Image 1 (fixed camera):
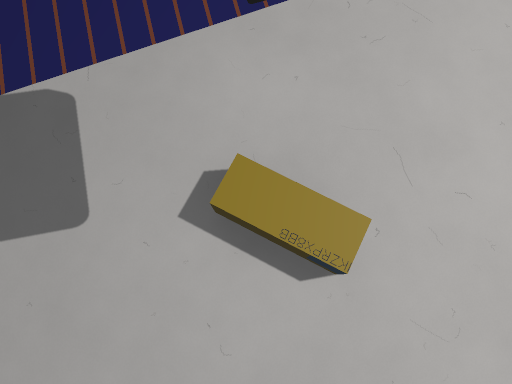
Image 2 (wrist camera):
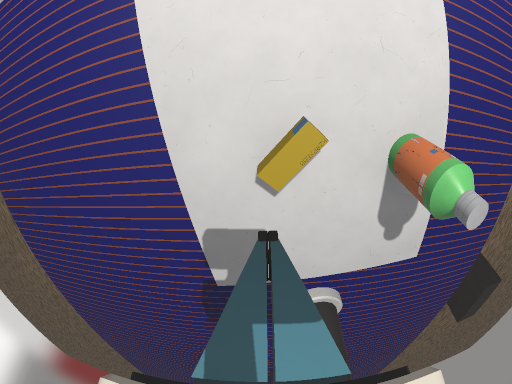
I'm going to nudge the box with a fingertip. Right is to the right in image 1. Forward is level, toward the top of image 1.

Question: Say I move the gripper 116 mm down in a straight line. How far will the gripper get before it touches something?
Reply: About 110 mm
